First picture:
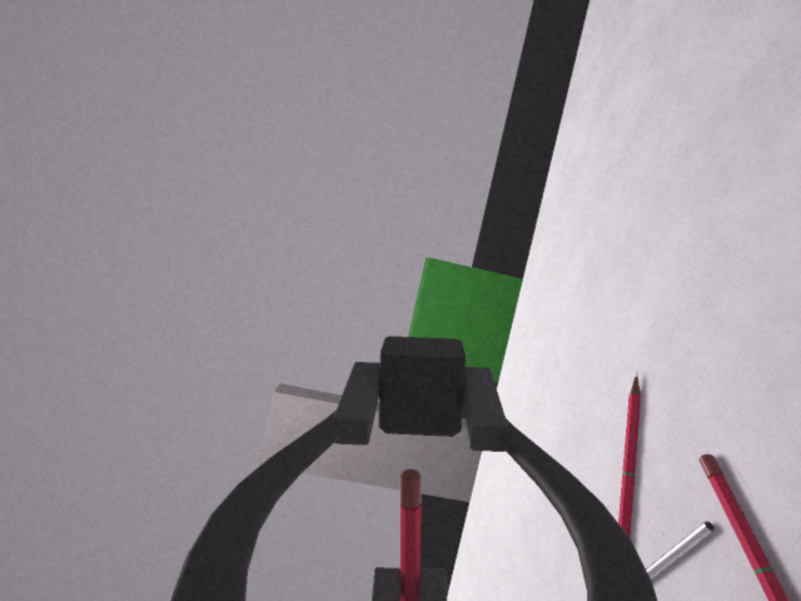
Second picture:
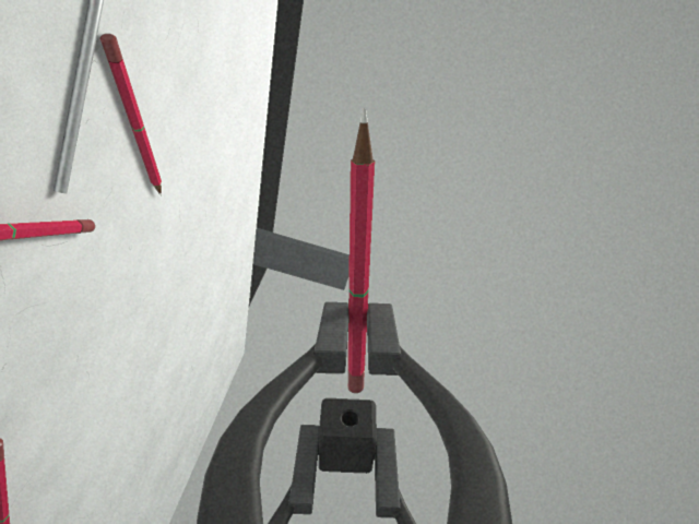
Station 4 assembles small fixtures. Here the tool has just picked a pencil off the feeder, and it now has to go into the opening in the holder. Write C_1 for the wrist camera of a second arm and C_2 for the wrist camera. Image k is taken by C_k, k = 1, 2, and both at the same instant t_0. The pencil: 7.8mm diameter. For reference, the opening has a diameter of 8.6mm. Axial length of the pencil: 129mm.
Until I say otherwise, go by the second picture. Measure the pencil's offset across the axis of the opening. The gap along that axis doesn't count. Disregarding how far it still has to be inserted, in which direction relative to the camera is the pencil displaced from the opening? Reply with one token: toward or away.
away
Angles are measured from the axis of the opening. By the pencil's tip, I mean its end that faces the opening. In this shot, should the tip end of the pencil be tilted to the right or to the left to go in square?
It should be tilted to the left.
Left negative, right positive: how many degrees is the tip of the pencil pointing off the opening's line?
2°
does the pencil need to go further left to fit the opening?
yes
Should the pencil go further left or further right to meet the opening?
left
